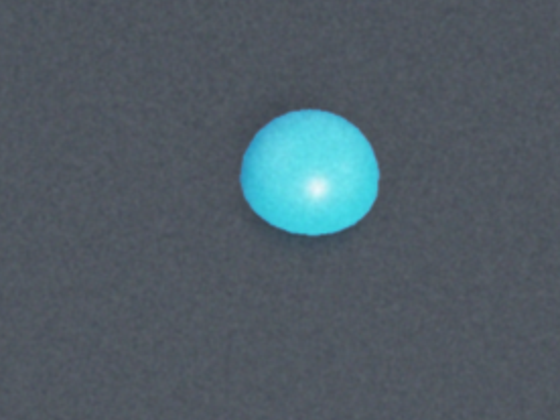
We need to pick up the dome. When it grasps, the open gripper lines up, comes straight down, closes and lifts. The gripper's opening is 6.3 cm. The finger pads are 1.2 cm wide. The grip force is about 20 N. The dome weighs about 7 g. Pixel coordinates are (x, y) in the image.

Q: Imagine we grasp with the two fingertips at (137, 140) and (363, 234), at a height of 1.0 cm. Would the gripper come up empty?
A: Yes
